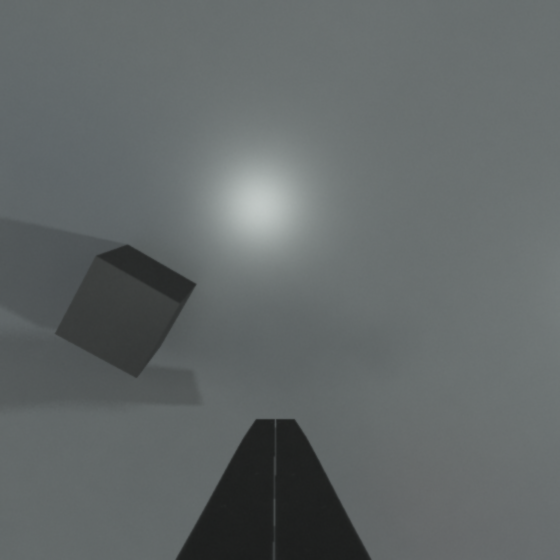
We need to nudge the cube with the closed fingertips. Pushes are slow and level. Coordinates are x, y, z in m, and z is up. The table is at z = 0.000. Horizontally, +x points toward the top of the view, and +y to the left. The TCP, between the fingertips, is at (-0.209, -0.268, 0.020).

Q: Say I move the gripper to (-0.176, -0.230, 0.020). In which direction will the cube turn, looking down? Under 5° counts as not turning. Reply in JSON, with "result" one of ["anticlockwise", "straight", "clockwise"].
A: {"result": "straight"}

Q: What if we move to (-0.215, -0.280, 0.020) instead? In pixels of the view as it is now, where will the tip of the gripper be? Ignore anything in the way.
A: (315, 451)

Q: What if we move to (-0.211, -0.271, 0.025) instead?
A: (287, 450)

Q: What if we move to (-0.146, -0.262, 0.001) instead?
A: (254, 211)

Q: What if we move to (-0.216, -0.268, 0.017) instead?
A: (275, 449)
